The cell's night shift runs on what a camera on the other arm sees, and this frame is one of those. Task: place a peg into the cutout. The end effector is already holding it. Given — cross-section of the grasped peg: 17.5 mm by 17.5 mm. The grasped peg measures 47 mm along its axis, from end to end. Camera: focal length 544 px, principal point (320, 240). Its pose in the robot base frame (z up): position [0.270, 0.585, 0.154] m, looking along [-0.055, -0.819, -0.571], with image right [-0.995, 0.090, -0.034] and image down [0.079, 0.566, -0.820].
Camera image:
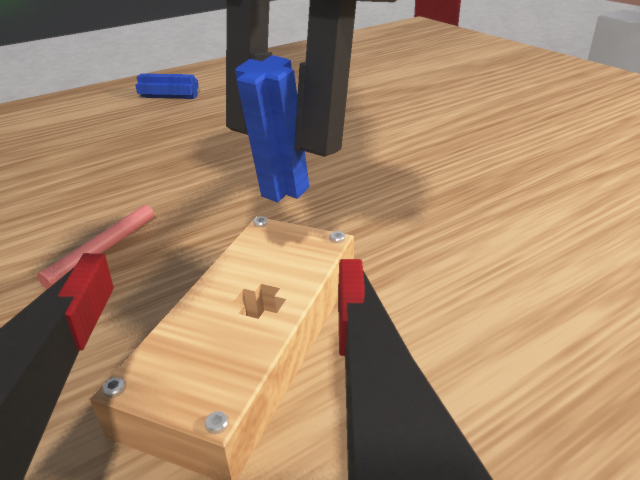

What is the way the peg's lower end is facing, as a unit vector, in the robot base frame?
[-0.07, -0.14, -0.99]
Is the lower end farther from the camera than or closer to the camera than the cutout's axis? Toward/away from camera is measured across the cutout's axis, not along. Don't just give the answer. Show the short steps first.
Lower end at (284, 188), cutout at (259, 300)
Gap along the axis ≈ 35.9 mm
Pushed straight in, it lands at (290, 265)
Its miss has a component of 31.1 px farther from the camera
Scale that way ≈ 1.62 px/mm
Offset = 31.1 / 1.62 = 19.2 mm
Final answer: Farther
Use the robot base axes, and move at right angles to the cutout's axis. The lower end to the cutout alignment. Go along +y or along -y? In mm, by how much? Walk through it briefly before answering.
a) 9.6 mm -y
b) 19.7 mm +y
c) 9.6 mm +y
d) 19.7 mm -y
Move right ≈ -13.3 mm, along [-1.00, -0.04, 0.00]
Move farther from the camera ≈ -19.2 mm, along [0.04, -1.00, 0.00]
y: -13.3 × -0.04 + -19.2 × -1.0 = 19.7 mm
Final answer: b
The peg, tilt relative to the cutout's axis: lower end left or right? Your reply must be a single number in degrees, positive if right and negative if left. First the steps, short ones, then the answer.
Lower end at (284, 188)
30 mm back along its center line: (272, 115)
If it were straight, that would be at (278, 109)
The difference has a component of 7.1 px left
At about 3.02 px/mm, that's 7.1 / 3.02 = 2.4 mm
Its top leans asin(2.4 / 30) = 5° that way, so its lower end points right
Final answer: 5
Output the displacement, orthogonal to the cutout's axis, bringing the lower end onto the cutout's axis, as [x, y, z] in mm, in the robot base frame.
[12.5, 19.7, 0.0]
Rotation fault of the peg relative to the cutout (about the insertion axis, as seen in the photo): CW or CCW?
CW
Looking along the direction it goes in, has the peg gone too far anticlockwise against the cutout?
No
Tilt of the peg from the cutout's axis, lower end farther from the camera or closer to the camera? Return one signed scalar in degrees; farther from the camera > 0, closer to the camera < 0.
8
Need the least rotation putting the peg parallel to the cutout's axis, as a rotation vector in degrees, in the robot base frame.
[8, -4, 0]
